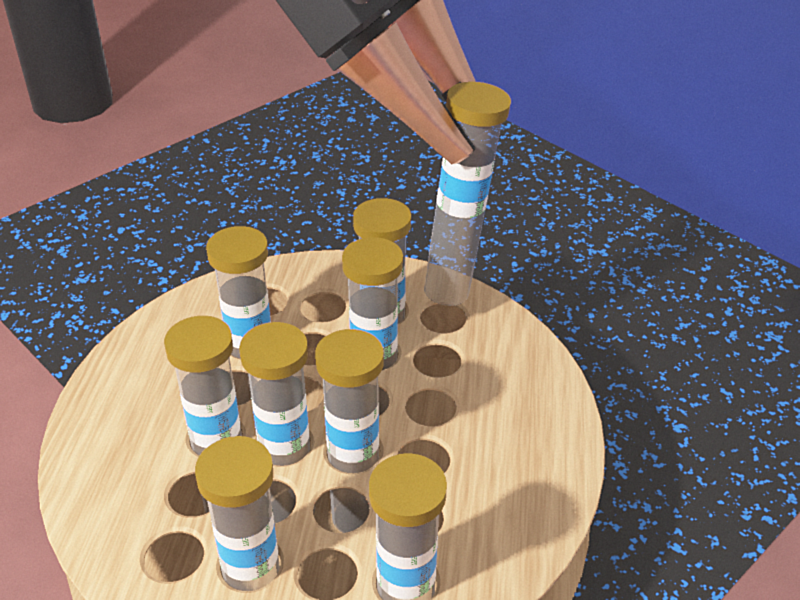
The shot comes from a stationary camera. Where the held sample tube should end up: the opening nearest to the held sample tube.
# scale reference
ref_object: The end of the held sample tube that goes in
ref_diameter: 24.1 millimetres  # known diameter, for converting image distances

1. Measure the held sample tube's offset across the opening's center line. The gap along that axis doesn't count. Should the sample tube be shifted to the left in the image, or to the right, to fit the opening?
It should be shifted to the left.
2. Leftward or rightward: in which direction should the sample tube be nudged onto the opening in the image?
Leftward
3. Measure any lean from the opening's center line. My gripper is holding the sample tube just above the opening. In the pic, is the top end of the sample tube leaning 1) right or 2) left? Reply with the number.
1
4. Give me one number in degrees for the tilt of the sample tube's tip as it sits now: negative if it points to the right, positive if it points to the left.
+5.2°
